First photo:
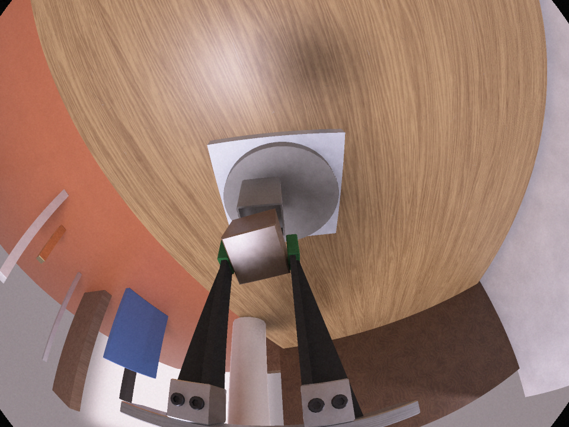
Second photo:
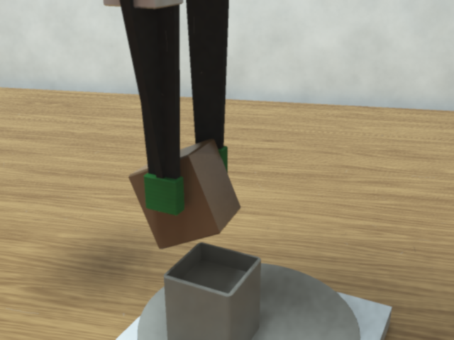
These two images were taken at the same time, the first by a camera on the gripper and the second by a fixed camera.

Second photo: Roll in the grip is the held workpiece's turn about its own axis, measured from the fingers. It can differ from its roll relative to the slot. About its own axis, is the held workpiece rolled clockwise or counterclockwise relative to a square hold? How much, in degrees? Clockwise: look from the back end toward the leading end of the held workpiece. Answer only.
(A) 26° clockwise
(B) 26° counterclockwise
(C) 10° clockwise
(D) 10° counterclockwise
D
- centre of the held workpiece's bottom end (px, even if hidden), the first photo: (260, 234)
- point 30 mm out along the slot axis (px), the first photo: (261, 253)

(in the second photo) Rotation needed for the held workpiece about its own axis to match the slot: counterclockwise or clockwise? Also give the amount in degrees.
clockwise, 10°
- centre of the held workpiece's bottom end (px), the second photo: (201, 228)

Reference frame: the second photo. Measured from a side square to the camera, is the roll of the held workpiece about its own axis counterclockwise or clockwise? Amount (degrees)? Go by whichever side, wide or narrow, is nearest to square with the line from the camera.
clockwise, 28°

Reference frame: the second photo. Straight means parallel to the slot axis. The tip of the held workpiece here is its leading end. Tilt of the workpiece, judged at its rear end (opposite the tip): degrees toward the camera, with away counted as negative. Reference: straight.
-14°

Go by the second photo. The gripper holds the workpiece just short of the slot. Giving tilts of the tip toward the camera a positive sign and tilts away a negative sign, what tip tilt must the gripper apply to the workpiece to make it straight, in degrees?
-14°
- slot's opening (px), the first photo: (261, 222)
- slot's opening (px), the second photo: (213, 266)
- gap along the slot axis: 17.9 mm
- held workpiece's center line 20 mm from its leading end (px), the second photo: (184, 187)
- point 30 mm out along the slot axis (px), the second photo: (212, 206)

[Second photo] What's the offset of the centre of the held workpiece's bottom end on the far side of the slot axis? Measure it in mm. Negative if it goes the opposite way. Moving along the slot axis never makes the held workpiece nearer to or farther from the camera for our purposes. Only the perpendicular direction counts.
+2.5

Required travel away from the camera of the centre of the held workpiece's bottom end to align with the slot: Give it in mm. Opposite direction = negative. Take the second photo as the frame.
-2.5
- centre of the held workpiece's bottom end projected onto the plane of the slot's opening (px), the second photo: (202, 263)
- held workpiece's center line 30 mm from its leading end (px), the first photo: (256, 253)
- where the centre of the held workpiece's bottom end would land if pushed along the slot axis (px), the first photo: (260, 217)

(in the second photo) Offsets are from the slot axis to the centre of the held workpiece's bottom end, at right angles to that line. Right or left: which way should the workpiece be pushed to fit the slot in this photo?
It should be pushed to the right.

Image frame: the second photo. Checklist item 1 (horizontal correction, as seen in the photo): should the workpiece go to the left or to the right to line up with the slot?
Right

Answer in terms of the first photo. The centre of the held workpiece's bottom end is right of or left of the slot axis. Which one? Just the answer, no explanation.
left

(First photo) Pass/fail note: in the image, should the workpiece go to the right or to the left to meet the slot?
To the right
